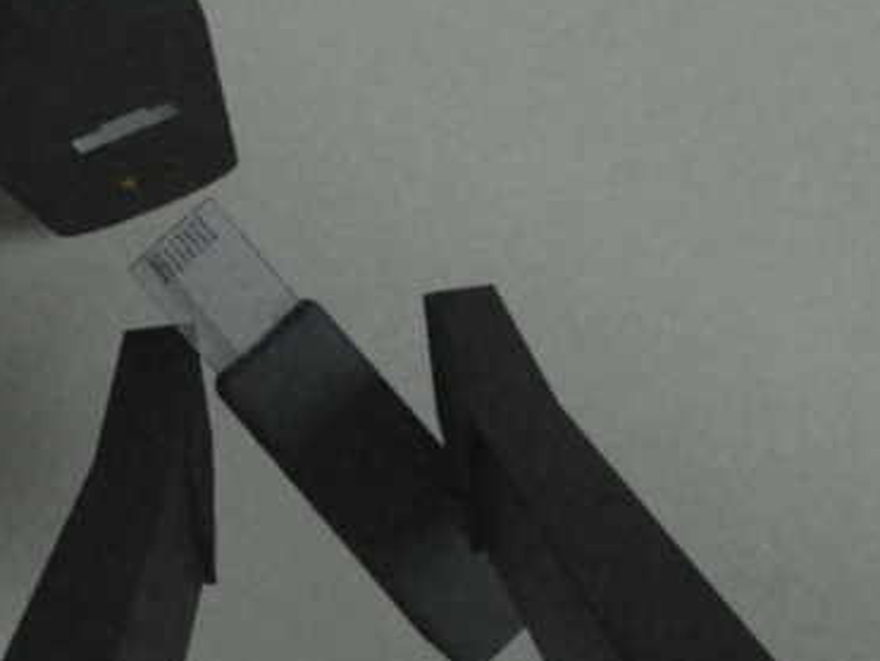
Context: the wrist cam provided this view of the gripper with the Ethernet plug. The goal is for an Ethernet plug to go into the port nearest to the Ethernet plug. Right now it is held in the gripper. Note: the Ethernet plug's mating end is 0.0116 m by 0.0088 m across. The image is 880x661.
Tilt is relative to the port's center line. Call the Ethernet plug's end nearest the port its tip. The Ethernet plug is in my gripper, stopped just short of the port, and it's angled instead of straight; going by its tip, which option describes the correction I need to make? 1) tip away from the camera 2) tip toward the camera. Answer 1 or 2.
1

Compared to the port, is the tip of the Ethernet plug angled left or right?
Left.

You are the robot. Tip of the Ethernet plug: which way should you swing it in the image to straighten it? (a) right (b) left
a
